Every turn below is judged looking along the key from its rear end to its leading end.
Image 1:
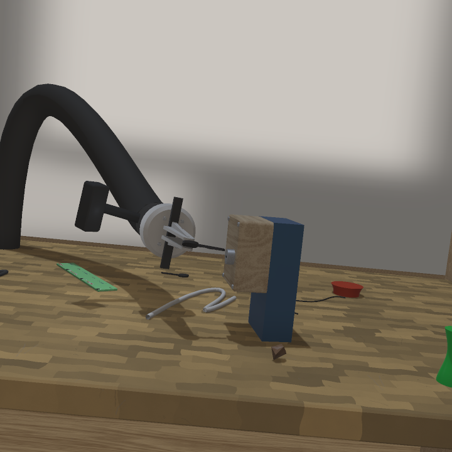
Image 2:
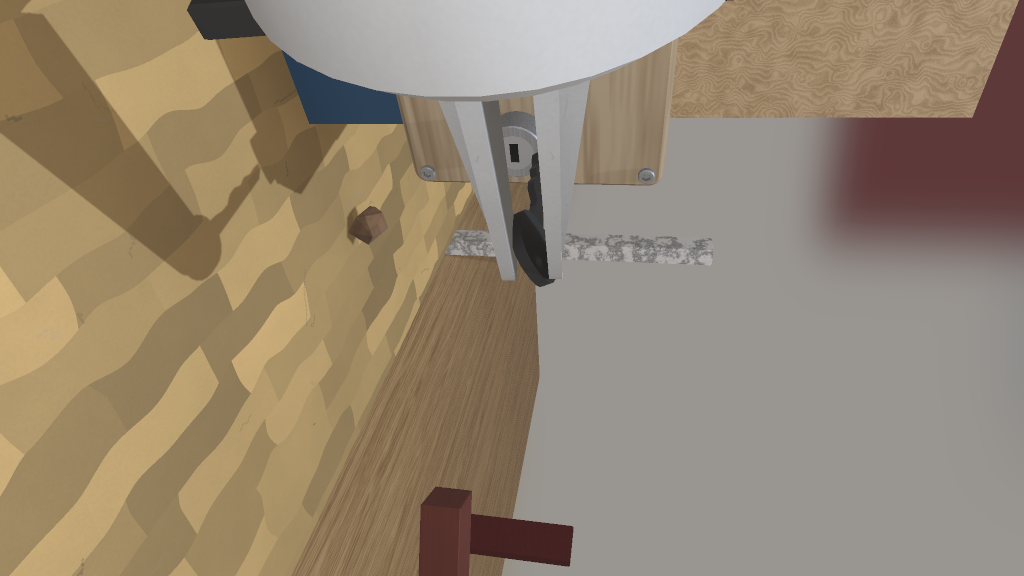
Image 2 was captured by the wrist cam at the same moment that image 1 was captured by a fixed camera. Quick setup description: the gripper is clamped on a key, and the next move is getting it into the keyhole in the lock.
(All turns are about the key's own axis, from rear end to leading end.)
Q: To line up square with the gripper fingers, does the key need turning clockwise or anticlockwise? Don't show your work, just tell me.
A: Clockwise
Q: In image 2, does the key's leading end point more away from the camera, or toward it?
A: Away
